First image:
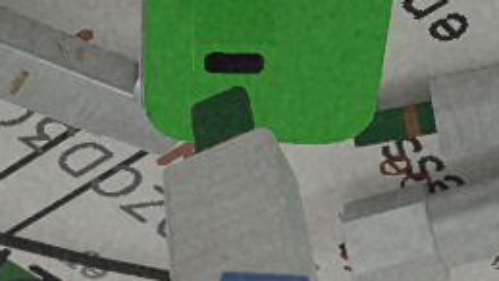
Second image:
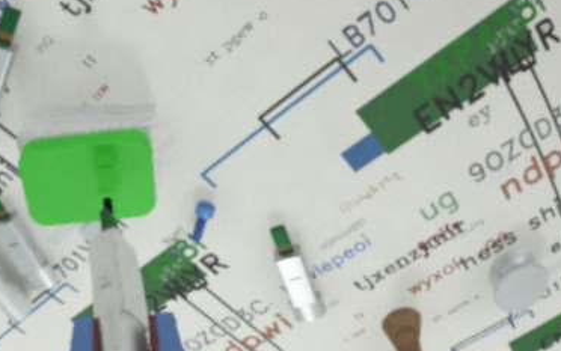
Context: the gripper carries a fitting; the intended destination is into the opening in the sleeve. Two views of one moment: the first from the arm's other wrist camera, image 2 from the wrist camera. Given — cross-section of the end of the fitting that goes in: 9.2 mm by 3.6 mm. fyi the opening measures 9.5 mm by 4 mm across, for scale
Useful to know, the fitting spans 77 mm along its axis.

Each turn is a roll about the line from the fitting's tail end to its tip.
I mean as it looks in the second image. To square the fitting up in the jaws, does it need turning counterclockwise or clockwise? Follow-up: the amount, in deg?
Clockwise, 30°
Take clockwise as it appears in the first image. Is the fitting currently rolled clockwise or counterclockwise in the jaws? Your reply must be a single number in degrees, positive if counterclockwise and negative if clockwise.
30
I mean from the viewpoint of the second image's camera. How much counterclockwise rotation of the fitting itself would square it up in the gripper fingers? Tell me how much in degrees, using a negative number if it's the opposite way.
-30
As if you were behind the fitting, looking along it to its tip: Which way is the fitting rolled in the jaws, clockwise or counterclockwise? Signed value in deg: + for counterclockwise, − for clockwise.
30
